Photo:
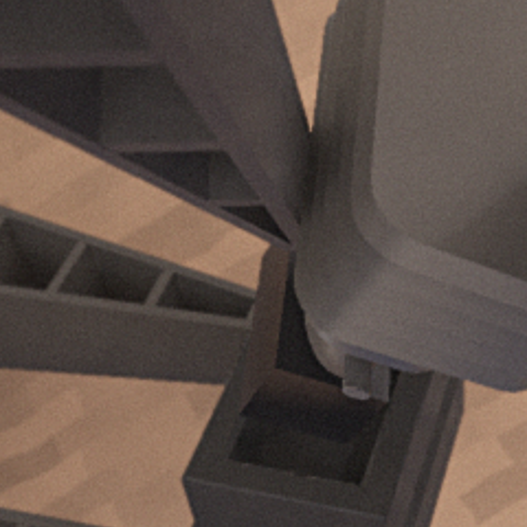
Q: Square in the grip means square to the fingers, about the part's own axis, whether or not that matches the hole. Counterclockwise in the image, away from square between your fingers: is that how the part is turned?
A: No
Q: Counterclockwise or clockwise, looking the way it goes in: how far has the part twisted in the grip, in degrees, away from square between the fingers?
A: clockwise, 2 degrees
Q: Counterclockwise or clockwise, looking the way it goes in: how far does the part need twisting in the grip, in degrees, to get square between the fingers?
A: counterclockwise, 2 degrees
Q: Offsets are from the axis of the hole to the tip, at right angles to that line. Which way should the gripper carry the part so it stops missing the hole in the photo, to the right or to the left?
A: It should carry it to the right.
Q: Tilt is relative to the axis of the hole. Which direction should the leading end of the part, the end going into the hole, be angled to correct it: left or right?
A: right
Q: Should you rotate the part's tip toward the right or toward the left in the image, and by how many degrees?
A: Toward the right, 27°
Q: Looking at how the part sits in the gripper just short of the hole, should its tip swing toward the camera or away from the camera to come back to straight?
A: Its tip should swing 14° toward the camera.
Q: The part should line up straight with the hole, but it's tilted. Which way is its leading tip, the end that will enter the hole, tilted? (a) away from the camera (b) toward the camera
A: a
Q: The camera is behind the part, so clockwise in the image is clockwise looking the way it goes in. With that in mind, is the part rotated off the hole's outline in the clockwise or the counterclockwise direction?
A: It's rotated off in the counterclockwise direction.
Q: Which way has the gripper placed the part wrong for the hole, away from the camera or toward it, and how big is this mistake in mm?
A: Away from the camera, 1 mm.
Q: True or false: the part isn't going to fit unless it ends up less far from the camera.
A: True
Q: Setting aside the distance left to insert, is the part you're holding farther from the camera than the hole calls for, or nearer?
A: Farther
